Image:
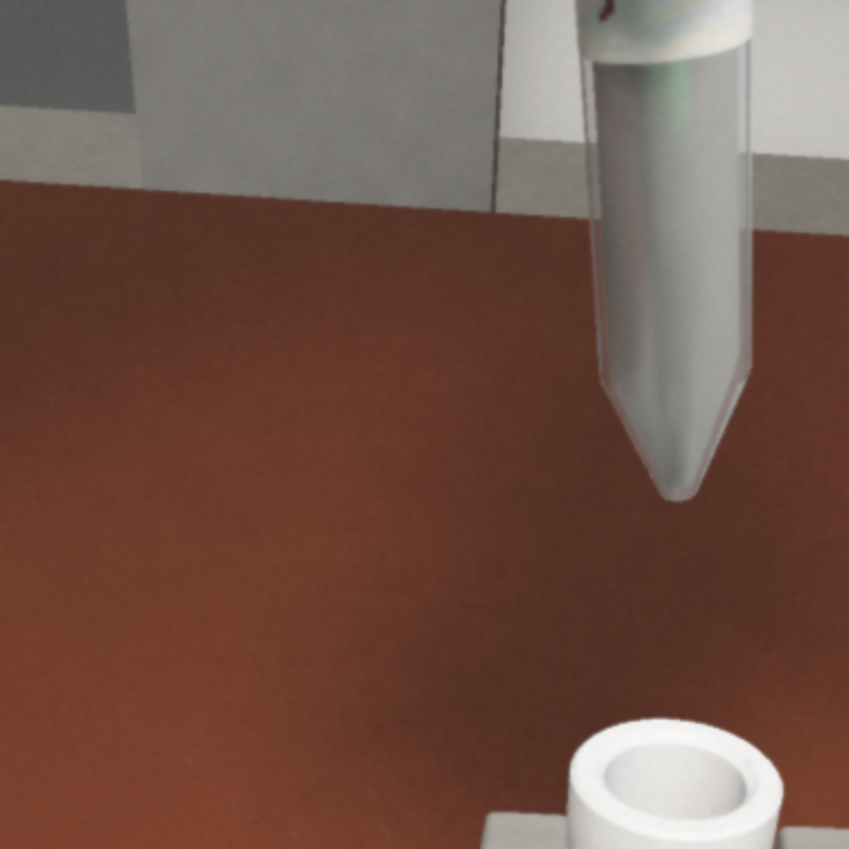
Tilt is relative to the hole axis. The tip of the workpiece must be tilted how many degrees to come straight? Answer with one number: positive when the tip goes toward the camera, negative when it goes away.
+5°

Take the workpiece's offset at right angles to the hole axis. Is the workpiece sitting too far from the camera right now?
Yes

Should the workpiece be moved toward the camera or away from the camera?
toward the camera

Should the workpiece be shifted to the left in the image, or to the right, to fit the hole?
It should be shifted to the right.

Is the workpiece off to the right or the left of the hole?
It's off to the left.

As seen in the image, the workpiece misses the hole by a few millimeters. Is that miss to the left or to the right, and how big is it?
To the left, 2.3 mm

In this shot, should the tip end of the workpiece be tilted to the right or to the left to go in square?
It should be tilted to the left.

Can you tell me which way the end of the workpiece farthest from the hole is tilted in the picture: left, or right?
Left
